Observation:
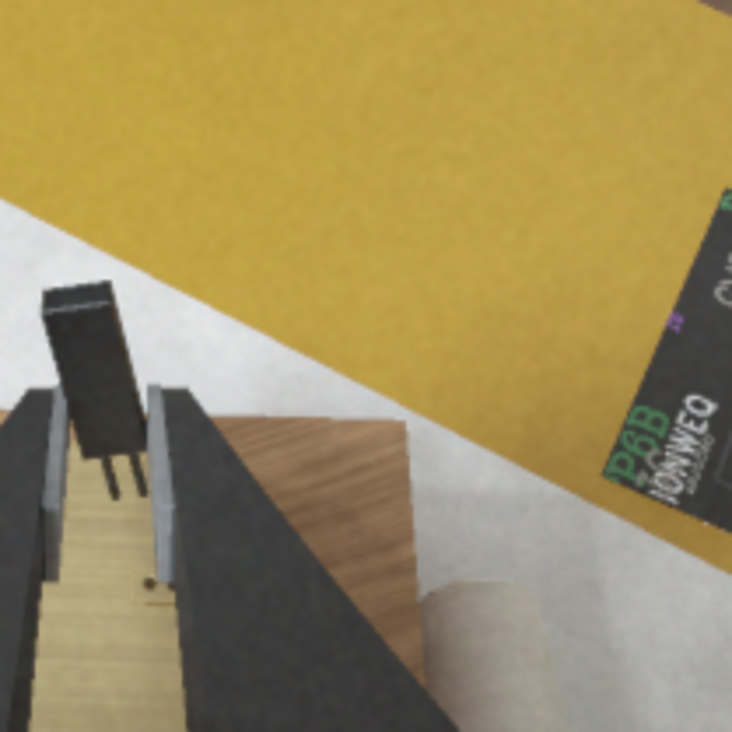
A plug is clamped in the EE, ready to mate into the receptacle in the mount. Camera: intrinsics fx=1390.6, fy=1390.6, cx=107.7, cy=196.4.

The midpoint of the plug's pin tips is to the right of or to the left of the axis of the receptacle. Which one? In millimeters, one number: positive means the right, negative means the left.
-3.0
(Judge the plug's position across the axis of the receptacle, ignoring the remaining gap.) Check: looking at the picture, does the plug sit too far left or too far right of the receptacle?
Too far left
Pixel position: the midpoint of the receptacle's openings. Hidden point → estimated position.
[162, 583]
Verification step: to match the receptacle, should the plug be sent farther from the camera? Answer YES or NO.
YES
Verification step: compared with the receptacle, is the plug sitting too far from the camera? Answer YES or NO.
NO
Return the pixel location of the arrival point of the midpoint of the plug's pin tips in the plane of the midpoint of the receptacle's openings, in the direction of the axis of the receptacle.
[143, 602]
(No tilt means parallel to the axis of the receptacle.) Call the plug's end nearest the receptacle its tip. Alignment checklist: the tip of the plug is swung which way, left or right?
right
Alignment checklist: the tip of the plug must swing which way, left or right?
left
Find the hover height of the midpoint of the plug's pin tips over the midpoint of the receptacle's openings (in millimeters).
31.0 mm
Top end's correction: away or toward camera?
toward
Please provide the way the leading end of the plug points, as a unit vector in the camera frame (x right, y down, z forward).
[0.20, 0.82, 0.53]
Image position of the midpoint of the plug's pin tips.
[129, 495]
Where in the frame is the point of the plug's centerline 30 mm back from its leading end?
[78, 307]
